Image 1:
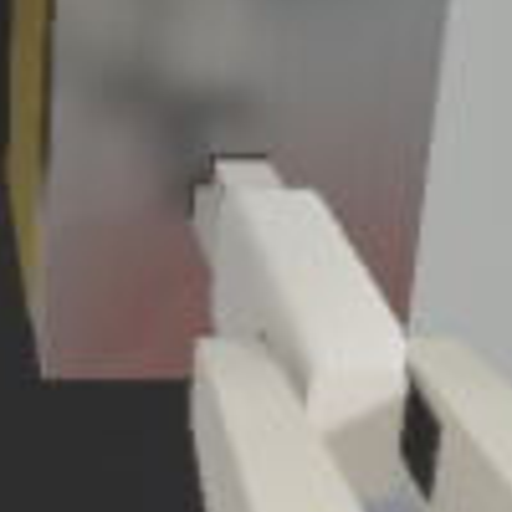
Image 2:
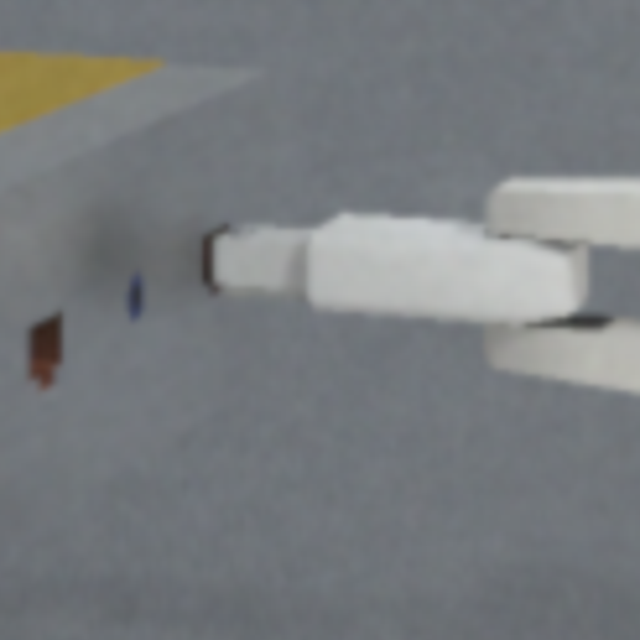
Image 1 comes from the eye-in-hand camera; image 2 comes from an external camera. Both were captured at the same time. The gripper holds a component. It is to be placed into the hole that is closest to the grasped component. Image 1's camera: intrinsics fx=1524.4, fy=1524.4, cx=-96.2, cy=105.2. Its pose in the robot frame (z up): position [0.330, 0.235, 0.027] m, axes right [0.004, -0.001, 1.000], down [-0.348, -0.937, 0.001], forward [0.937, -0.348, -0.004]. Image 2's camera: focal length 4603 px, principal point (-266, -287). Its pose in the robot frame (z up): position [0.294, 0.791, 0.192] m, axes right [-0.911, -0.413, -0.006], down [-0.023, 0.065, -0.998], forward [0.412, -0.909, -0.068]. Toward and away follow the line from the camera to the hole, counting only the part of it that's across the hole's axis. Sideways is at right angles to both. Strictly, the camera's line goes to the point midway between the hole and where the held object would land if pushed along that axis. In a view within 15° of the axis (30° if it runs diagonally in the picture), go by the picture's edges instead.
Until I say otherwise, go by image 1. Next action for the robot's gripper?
It's lined up and straight, so slide it straight in.
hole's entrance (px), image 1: (236, 199)
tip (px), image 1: (237, 204)
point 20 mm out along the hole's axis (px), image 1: (271, 271)
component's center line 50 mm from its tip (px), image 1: (347, 426)
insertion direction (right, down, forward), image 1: [0.00, -0.35, 0.94]
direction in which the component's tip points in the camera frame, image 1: [0.00, -0.35, 0.94]
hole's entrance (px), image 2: (216, 253)
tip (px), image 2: (225, 254)
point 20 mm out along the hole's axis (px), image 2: (349, 263)
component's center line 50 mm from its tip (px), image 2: (564, 277)
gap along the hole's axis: 1.3 mm
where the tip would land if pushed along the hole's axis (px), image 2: (217, 253)
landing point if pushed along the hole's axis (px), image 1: (235, 200)
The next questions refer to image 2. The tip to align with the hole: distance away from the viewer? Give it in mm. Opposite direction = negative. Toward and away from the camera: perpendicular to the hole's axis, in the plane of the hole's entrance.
-0.2
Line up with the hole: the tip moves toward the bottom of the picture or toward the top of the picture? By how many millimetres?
0.0 mm
